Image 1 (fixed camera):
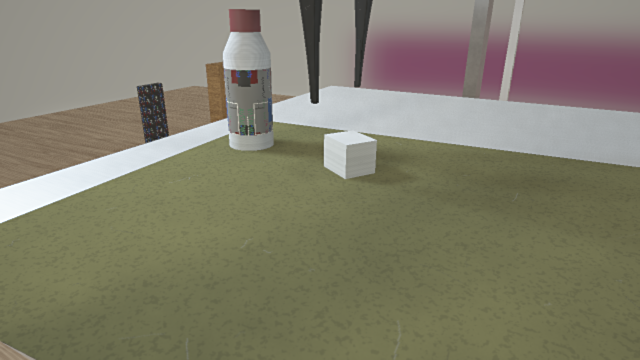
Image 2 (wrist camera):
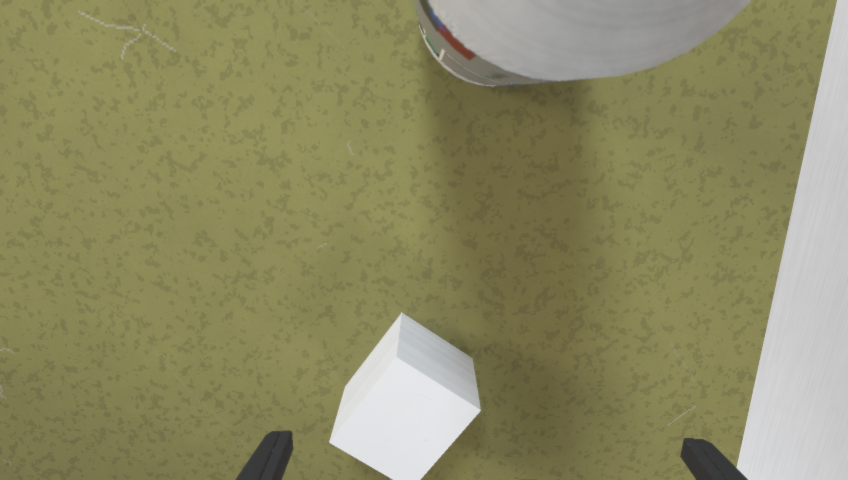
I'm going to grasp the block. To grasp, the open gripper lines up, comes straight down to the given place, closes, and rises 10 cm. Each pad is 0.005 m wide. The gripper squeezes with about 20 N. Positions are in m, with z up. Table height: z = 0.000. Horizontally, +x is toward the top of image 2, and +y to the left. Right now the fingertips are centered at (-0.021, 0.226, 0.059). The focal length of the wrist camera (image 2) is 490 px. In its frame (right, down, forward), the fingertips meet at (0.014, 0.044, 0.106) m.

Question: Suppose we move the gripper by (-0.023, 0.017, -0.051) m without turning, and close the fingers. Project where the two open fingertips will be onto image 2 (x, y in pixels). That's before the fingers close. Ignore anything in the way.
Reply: (289, 392) and (544, 397)

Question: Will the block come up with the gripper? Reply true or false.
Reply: true

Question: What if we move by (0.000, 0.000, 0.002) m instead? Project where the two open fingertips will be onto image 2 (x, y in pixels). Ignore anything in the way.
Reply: (290, 447) and (685, 454)
